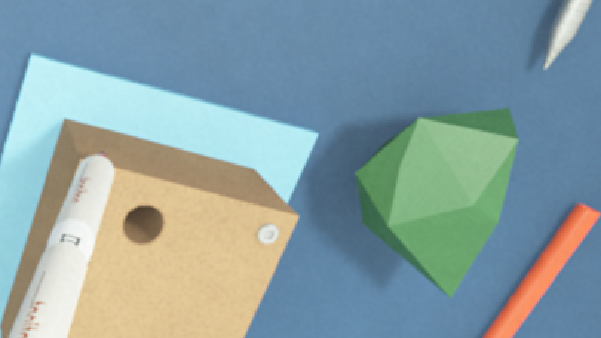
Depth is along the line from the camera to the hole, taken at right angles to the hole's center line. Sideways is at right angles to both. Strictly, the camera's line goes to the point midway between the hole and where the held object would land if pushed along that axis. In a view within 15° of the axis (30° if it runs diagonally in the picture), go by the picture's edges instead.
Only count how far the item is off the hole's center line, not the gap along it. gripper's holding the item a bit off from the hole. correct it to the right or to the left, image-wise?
to the right
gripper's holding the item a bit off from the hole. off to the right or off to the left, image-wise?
to the left
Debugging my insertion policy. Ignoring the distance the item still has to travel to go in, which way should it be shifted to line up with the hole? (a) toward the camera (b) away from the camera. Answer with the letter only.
b
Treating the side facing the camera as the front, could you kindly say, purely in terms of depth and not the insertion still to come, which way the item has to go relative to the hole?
Toward the back
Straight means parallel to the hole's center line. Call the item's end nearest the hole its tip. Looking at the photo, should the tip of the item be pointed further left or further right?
It should be pointed further left.
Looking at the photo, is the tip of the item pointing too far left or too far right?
It's pointing too far right.
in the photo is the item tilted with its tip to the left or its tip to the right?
right
